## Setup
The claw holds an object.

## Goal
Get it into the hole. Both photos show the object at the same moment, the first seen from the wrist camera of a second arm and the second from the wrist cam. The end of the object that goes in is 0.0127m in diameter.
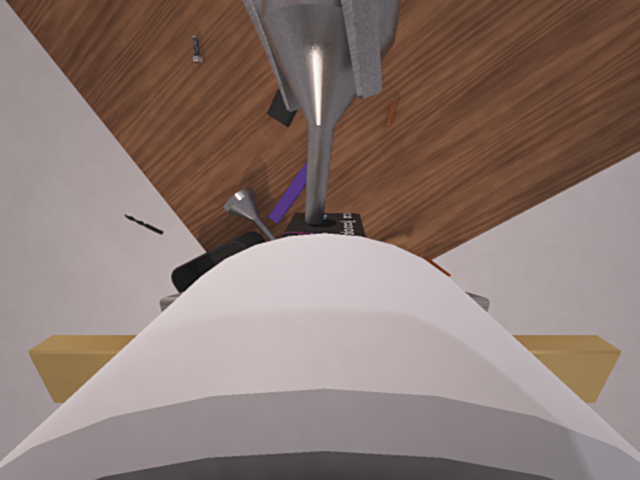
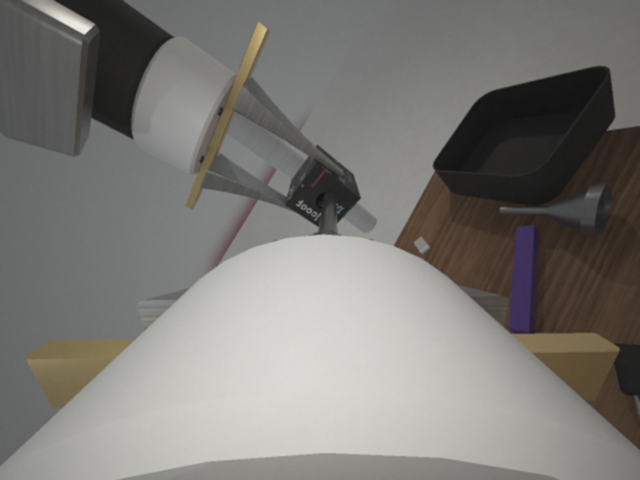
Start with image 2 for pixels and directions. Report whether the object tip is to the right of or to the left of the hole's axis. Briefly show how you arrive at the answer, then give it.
Leading end at (329, 198), hole at (325, 201)
Gap along the axis ≈ 0.7 mm
Pushed straight in, it lands at (329, 197)
Its miss has a component of 4.2 px right
Scale that way ≈ 1.27 px/mm
Offset = 4.2 / 1.27 = 3.3 mm
So: right
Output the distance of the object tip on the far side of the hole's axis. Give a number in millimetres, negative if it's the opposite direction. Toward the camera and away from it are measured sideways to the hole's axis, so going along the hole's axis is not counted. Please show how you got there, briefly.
Image 2: leading end at (329, 198), hole at (325, 201)
Image 1: leading end at (314, 221), hole at (322, 222)
Let g be the gap along the axis, d the offset away from image 2's camera, and s the offset to the right in image 2
s ≈ 3.3 mm
In image 2 it looks -2.8 mm out along the axis: 0.44 g + 0.9 d - 0.02 s = -2.8
In image 1 it looks 0.8 mm out along the axis: 0.95 g + 0.2 d + 0.26 s = 0.8
Solving: g = 0.6 mm, d = -3.4 mm
So: -3.4
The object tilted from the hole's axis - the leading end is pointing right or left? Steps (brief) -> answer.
Leading end at (329, 198)
30 mm back along its center line: (328, 220)
If it were straight, that would be at (331, 217)
The difference has a component of 2.9 px left
At about 1.47 px/mm, that's 2.9 / 1.47 = 2.0 mm
Its rear end leans asin(2.0 / 30) = 4° that way, so its leading end points right
So: right
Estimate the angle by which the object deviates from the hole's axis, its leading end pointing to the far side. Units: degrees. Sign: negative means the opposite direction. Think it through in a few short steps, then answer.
If it were straight, the object would be seen about 25° from end-on
It's seen about 30° from end-on
Its rear end leans 30 - 25 = 5° to the far side, so its leading end points to the near side
So: -5
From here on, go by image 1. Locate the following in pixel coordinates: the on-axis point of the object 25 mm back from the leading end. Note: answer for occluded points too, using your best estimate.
(317, 176)
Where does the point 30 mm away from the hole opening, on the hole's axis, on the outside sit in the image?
(321, 167)
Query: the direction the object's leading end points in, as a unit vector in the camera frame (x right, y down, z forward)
[-0.09, 0.90, 0.42]
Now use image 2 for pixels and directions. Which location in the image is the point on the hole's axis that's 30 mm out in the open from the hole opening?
(326, 221)
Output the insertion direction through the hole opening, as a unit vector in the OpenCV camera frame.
[-0.01, -0.60, 0.80]
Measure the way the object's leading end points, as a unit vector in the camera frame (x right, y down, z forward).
[0.05, -0.66, 0.75]
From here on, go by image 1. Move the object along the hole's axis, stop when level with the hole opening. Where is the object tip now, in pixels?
(314, 222)
